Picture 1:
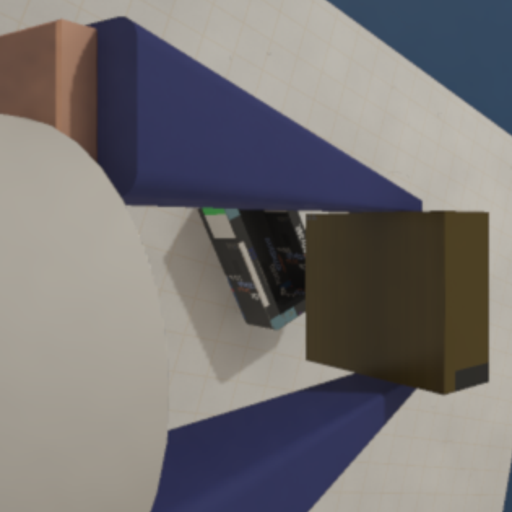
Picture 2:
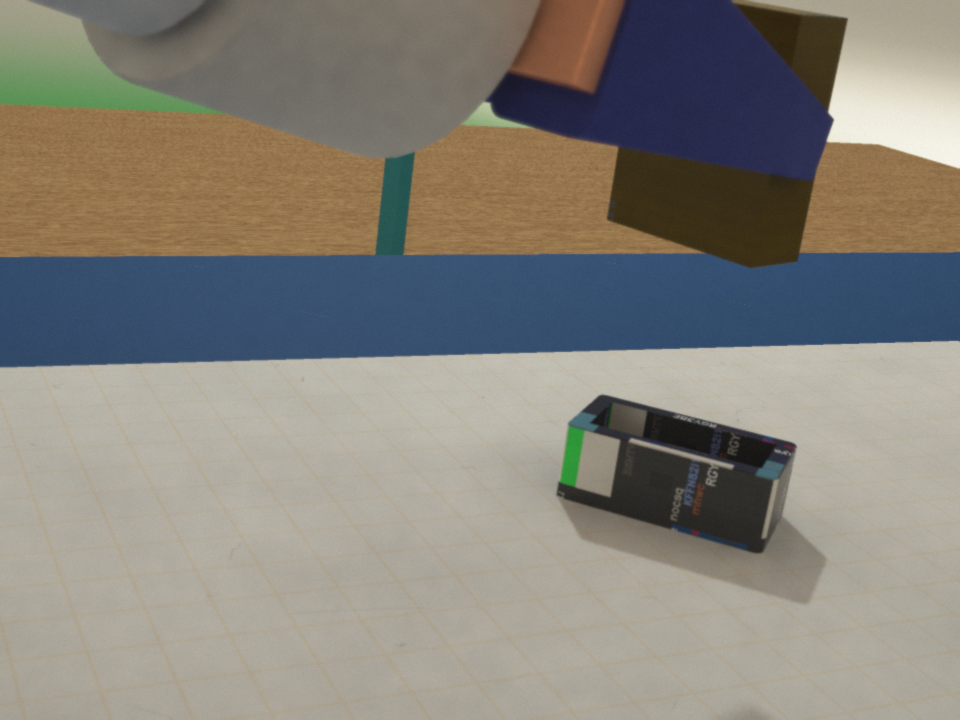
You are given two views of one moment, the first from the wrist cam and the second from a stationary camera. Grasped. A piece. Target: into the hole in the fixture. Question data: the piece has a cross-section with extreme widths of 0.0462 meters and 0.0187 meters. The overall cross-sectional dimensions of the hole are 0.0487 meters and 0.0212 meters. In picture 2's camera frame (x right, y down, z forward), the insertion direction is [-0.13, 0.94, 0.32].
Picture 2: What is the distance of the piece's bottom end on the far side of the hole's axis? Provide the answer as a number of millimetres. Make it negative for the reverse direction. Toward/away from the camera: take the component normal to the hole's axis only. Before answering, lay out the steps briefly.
Picture 2: leading end at (699, 240), hole at (683, 433)
Picture 1: leading end at (328, 285), hole at (279, 251)
Let g be the gap along the axis, d the offset away from picture 2's camera, and s the offset to the right in picture 2
s ≈ -5.1 mm
In picture 2 it looks 48.2 mm out along the axis: 0.94 g + 0.34 d = 48.2
In picture 1 it looks 10.0 mm across the axis (down is positive): -0.64 d + 0.77 s = 10.0
Solving: g = 59.1 mm, d = -21.8 mm
Answer: -21.8
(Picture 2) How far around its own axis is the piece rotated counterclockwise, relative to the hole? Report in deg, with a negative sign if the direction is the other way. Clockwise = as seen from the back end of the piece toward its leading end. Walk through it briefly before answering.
Across its leading end, its midline runs from (630, 218) to (775, 265)
Matched to the hole, that would run from (612, 222) to (790, 260)
So it's rolled about 25° clockwise
Answer: -25
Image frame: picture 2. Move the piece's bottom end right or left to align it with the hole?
right
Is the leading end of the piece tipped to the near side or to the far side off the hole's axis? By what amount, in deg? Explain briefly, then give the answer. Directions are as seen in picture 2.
If it were straight, the piece would be seen about 78° from end-on
It's seen about 78° from end-on
Its back end leans 78 - 78 = 0°
Answer: 0°
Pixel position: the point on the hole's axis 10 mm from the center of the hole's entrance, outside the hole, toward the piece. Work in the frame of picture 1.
(293, 252)
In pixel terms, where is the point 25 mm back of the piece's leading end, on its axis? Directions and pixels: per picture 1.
(380, 290)
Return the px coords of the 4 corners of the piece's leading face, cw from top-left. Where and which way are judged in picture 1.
(305, 213), (350, 214), (350, 351), (305, 360)
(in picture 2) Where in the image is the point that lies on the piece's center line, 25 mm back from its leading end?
(717, 141)
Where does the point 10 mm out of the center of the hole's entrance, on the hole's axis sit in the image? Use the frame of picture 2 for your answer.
(689, 400)
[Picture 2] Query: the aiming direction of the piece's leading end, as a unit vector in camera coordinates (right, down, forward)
[-0.13, 0.94, 0.32]
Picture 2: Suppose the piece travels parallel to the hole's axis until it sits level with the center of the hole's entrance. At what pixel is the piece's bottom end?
(659, 458)
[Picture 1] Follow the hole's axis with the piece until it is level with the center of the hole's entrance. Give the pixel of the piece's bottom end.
(235, 275)
